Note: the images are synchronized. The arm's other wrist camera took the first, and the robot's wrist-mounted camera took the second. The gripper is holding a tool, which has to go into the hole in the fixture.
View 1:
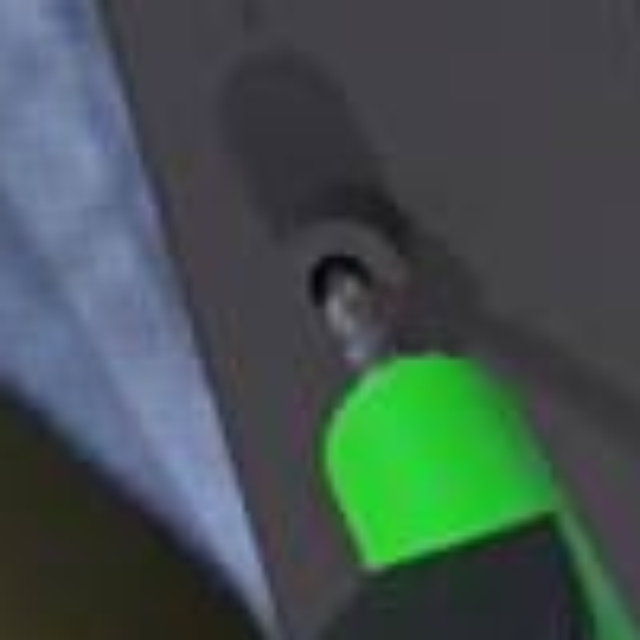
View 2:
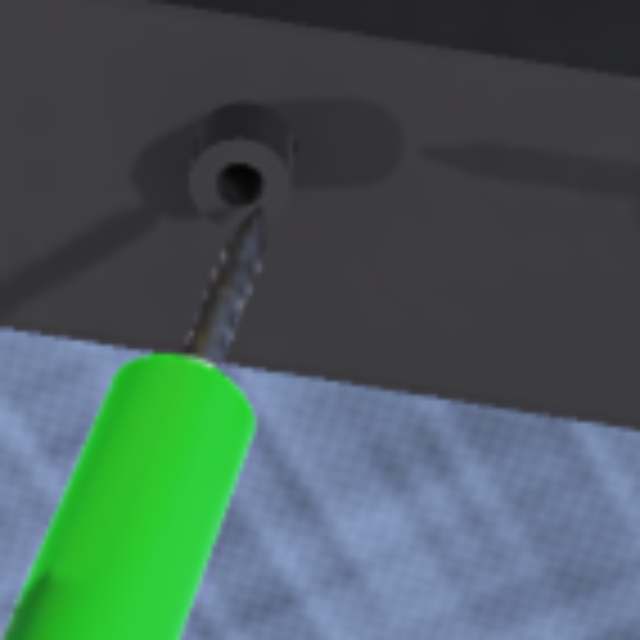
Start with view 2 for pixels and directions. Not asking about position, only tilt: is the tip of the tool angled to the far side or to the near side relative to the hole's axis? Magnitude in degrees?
15.3° to the near side
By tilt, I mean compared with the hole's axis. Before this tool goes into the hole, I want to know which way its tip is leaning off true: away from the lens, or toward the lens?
Toward the lens
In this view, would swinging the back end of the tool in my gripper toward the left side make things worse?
Yes
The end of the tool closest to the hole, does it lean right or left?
It leans right.
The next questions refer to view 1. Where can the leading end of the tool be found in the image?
[335, 267]
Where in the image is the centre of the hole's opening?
[340, 285]
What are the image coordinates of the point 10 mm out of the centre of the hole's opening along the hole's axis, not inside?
[319, 371]
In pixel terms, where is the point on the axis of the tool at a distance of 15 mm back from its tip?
[417, 436]
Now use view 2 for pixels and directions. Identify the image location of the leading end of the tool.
[261, 207]
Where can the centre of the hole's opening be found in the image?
[239, 184]
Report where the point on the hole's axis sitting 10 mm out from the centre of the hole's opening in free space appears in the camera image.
[229, 273]
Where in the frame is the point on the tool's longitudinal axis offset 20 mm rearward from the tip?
[158, 468]
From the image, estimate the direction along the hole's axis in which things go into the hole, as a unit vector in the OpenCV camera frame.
[0.08, -0.42, 0.90]
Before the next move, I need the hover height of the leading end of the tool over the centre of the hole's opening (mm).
2
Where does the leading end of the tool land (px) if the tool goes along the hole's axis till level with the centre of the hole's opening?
[262, 193]
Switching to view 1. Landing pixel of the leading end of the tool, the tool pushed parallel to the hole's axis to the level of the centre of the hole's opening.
[338, 253]
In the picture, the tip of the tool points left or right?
left
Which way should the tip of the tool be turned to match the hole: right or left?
Right
